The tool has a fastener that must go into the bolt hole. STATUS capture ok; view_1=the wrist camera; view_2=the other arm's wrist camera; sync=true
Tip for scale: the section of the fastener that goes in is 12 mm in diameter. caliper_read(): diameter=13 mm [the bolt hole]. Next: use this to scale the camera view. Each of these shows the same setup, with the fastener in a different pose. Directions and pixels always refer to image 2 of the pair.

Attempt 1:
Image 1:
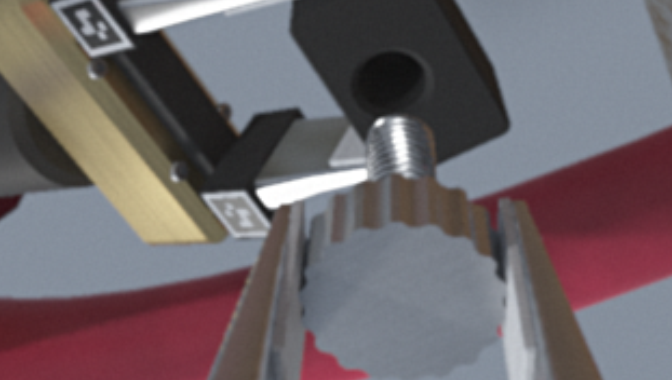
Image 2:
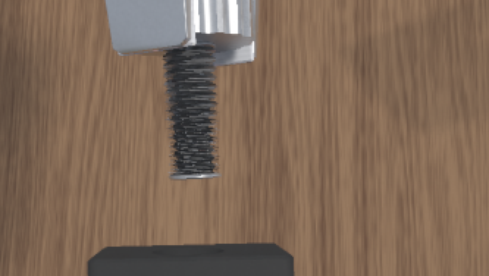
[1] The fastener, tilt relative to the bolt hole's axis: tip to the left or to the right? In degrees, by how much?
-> right, 1 degree

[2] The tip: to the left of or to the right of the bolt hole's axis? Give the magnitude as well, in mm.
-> right, 2.1 mm

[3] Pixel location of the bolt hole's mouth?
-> [187, 251]

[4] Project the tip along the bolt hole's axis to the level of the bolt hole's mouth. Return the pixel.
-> [197, 251]

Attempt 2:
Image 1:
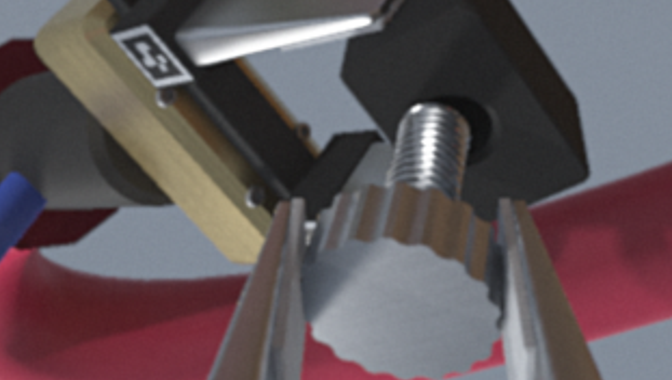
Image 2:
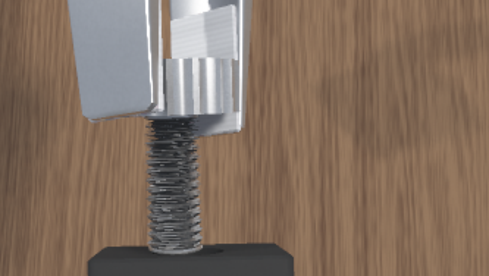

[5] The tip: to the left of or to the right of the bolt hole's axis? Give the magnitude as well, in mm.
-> left, 2.6 mm

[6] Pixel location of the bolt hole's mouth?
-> [187, 251]

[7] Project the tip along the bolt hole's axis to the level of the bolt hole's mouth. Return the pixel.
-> [175, 252]

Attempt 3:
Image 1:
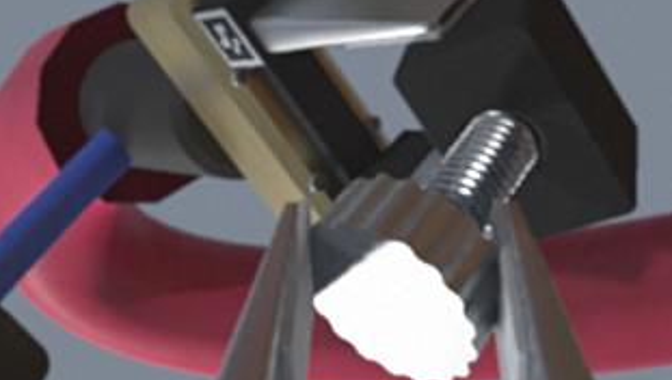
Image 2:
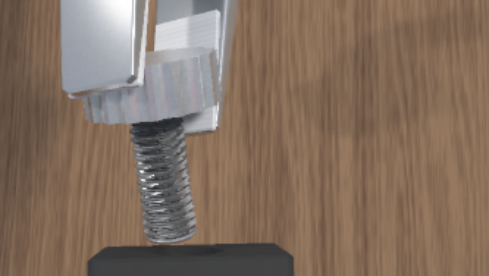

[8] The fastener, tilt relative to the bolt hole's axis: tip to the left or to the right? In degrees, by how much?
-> right, 6 degrees

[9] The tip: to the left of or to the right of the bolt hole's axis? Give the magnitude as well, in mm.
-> left, 3.5 mm

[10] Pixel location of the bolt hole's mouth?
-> [187, 251]

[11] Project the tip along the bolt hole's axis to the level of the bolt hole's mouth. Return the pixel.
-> [171, 250]

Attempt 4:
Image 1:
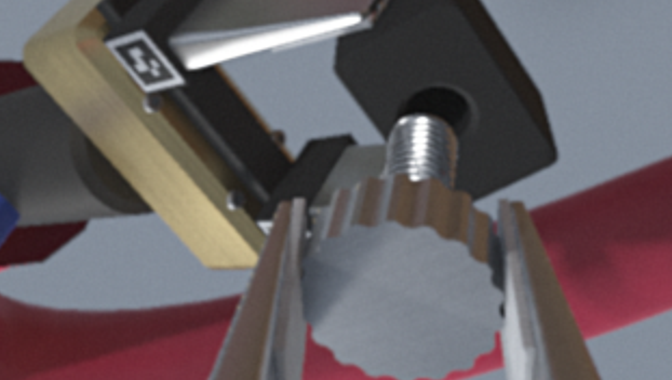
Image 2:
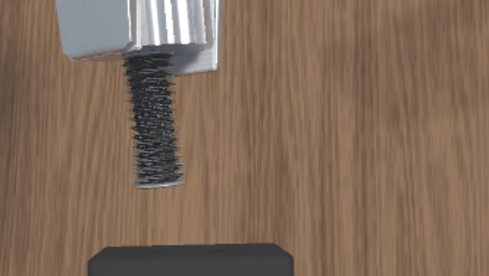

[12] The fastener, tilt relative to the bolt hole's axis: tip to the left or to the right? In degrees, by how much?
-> right, 4 degrees

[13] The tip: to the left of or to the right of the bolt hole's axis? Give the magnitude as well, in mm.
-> left, 5.7 mm

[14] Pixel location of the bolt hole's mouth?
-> [187, 251]

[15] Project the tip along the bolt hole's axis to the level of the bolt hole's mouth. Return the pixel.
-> [161, 252]

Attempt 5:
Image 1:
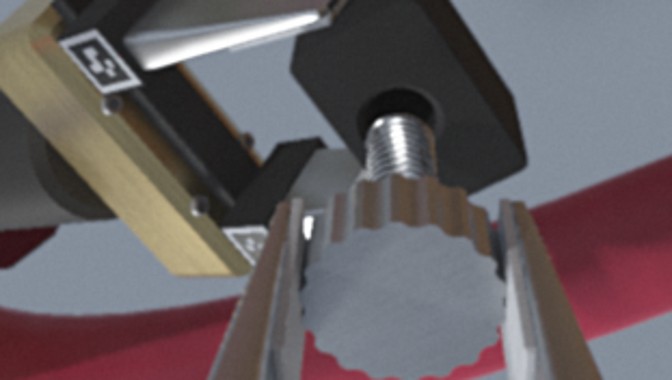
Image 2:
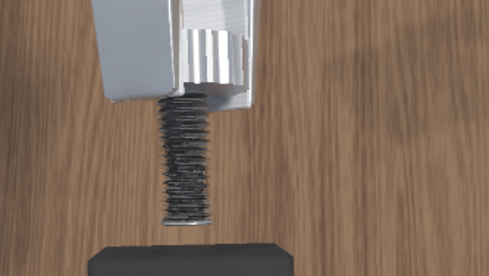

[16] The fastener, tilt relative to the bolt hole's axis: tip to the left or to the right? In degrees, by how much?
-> 0 degrees

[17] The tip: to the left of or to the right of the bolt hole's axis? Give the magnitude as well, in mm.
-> 0.0 mm

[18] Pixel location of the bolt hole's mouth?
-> [187, 251]

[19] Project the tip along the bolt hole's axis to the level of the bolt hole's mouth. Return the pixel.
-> [187, 251]
